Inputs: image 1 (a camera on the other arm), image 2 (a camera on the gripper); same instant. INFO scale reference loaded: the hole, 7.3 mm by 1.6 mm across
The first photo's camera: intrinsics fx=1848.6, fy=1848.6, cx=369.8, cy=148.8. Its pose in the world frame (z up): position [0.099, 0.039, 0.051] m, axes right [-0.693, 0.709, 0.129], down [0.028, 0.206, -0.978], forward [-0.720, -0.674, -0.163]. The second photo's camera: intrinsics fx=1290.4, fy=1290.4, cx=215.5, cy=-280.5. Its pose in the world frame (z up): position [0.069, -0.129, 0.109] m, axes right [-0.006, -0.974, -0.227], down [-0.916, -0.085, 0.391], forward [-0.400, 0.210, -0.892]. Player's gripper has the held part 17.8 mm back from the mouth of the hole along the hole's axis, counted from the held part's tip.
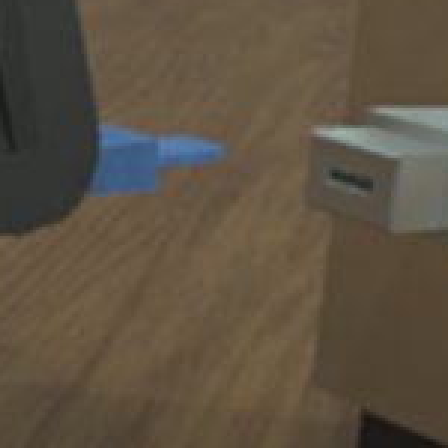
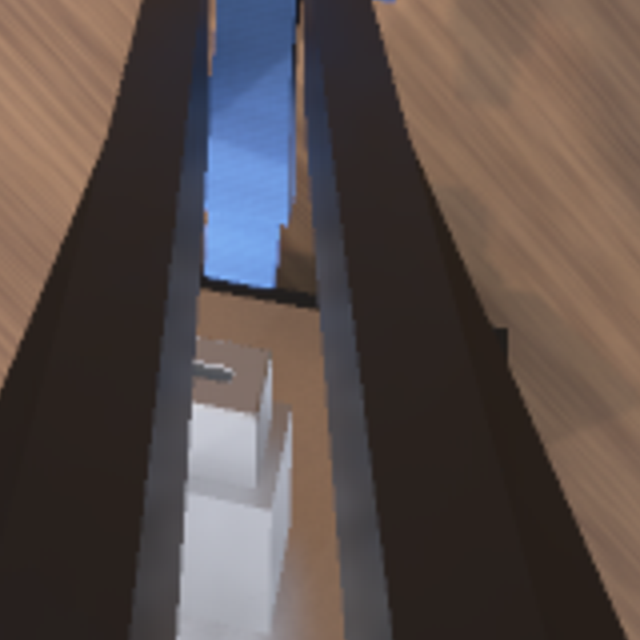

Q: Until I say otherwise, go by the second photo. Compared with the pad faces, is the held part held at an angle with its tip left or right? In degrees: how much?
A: 4° left

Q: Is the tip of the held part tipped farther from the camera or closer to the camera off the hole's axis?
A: Closer

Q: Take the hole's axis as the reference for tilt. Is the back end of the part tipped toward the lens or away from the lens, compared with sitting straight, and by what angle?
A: Away from the lens, 4°

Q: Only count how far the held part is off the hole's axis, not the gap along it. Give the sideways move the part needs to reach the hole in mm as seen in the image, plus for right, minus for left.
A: -4 mm

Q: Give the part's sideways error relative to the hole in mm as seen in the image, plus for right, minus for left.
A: +4 mm

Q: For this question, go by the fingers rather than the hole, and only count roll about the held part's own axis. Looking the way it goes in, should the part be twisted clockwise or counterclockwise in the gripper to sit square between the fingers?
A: It should be twisted counterclockwise in the gripper.

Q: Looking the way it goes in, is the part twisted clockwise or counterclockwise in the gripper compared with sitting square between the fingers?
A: It's twisted clockwise in the gripper.

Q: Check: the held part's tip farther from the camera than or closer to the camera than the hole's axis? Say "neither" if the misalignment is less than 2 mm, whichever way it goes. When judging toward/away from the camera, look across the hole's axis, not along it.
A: Closer

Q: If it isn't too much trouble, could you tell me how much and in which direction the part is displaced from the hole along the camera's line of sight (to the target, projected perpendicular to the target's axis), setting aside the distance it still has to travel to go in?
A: 4 mm toward the camera

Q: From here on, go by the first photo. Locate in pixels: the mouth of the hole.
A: (348, 180)

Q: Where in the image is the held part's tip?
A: (203, 148)

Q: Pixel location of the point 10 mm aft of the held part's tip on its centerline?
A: (128, 157)

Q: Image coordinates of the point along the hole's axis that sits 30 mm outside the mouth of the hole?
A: (142, 192)

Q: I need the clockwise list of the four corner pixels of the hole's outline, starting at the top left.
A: (327, 167), (372, 180), (370, 194), (325, 180)

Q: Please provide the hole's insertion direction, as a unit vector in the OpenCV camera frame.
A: [0.69, -0.03, 0.72]

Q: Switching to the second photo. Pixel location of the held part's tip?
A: (239, 278)

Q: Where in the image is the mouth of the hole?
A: (198, 369)

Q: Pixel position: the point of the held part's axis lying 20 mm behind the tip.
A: (251, 107)

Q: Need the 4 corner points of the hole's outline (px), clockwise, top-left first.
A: (167, 356), (233, 369), (230, 382), (163, 369)

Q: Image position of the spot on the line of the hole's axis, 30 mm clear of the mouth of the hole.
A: (195, 150)

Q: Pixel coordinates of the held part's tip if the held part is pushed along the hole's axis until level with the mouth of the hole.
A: (239, 404)

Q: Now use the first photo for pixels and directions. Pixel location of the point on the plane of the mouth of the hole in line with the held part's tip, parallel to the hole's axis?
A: (320, 143)
